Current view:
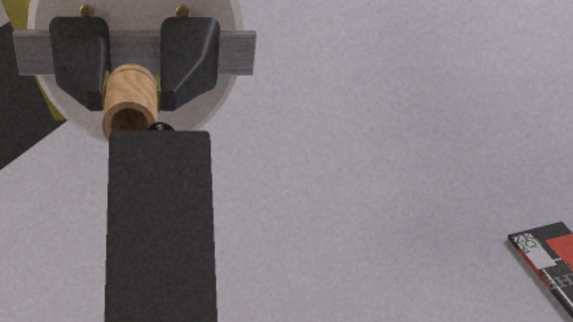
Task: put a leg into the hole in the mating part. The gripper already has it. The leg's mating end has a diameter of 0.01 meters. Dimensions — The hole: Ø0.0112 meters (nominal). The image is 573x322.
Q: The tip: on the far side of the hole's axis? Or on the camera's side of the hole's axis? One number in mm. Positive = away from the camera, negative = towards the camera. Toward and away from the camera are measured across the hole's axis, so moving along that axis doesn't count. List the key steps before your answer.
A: Tip at [159, 137], hole at [129, 127]
Gap along the axis ≈ 7.0 mm
Pushed straight in, it lands at [159, 124]
Its miss has a component of 5.1 px towards the camera
Scale that way ≈ 3.16 px/mm
Offset = 5.1 / 3.16 = 1.6 mm
So: -1.6
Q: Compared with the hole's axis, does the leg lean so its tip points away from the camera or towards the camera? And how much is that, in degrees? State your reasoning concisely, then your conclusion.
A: If it were straight, the leg would be seen about 31° from end-on
It's seen about 31° from end-on
Its rear end leans 31 - 31 = 0°
So: 0°
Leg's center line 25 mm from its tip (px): [160, 190]
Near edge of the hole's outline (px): [129, 109]
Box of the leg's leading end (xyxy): [142, 121, 176, 152]
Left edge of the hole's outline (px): [110, 126]
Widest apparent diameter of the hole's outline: 39 px
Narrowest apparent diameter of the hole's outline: 35 px
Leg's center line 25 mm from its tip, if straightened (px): [159, 190]
